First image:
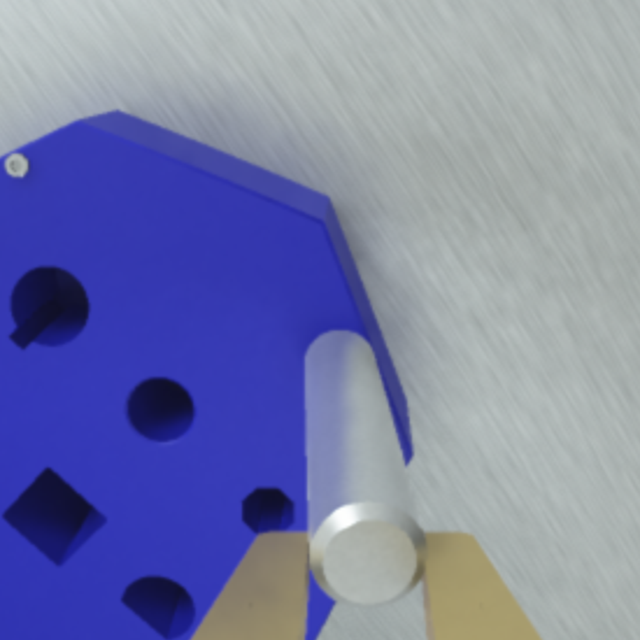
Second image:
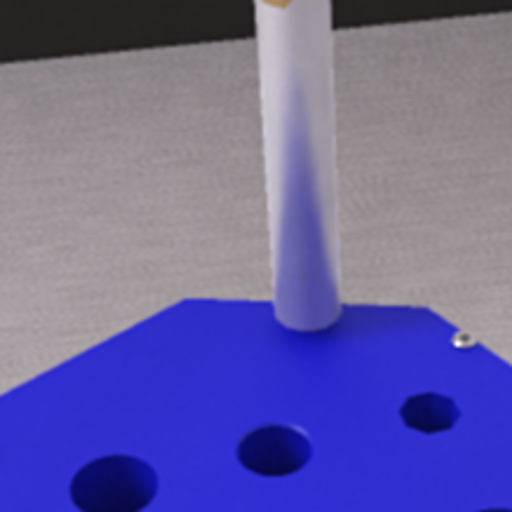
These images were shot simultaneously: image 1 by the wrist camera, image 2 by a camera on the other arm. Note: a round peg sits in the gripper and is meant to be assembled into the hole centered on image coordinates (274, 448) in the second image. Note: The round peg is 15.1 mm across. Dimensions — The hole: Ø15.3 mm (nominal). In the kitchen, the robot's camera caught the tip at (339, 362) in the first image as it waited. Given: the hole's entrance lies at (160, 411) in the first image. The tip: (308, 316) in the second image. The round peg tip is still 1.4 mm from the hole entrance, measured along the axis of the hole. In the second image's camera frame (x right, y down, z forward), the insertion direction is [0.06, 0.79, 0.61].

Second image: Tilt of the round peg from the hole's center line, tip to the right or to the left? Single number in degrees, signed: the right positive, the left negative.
0
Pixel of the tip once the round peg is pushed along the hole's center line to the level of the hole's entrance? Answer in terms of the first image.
(339, 360)
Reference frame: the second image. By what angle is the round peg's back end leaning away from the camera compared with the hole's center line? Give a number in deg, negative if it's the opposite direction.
+4
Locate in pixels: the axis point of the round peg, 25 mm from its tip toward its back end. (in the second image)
(303, 222)
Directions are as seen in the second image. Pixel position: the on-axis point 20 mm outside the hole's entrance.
(270, 376)
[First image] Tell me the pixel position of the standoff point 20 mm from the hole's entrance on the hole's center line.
(142, 445)
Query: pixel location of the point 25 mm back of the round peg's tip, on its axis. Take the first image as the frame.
(344, 396)
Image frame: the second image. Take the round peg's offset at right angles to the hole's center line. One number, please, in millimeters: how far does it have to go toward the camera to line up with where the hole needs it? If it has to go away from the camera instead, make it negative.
+40.6 mm
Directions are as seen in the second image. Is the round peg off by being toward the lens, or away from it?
Away from the lens, 40.6 mm.
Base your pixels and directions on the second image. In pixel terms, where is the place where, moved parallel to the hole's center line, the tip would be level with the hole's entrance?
(308, 321)
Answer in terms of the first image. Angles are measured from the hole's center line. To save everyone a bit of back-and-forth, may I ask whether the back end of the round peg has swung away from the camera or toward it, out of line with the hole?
Toward
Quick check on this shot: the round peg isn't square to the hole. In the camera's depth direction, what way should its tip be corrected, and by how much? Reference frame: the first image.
Toward the camera, 3°
